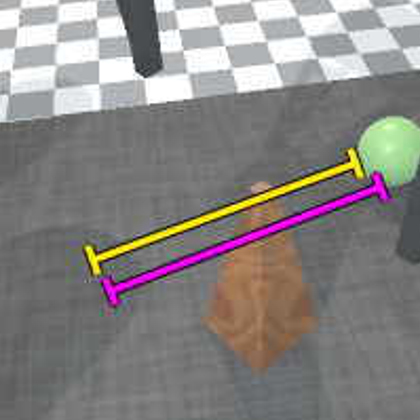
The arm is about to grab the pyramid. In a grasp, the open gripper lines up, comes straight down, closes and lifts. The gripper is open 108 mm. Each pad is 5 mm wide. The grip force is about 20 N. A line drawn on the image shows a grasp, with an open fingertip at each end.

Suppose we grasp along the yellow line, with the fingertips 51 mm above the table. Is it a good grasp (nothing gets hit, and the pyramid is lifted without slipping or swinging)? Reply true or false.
false
